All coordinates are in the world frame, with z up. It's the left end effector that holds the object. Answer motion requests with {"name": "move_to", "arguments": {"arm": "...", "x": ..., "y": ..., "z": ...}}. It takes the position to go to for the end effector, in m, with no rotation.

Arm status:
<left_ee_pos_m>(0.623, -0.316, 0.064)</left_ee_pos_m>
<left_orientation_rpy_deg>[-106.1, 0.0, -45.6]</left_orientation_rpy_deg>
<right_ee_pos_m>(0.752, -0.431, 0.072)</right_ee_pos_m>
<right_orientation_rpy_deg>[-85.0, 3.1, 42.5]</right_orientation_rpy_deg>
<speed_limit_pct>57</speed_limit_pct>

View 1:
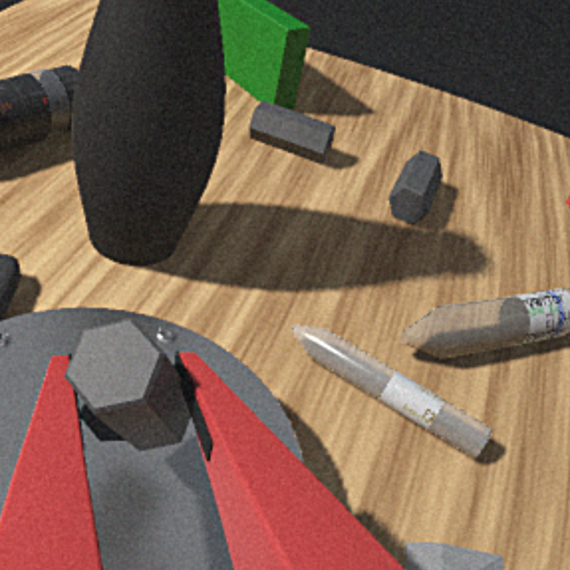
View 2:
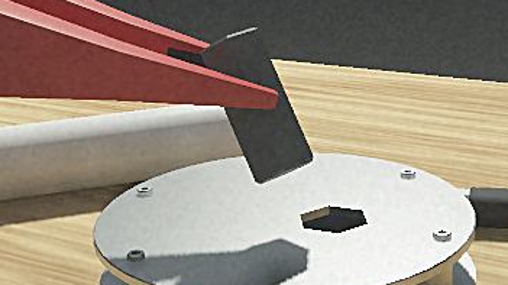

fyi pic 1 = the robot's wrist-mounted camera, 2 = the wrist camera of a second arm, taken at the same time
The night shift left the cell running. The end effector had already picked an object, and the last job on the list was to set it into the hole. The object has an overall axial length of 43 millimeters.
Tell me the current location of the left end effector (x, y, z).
(0.623, -0.316, 0.064)
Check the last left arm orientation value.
[-106.1, 0.0, -45.6]
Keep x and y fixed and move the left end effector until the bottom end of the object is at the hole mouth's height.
{"name": "move_to", "arguments": {"arm": "left", "x": 0.623, "y": -0.316, "z": 0.045}}
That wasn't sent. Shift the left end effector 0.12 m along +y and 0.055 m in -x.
{"name": "move_to", "arguments": {"arm": "left", "x": 0.568, "y": -0.196, "z": 0.064}}
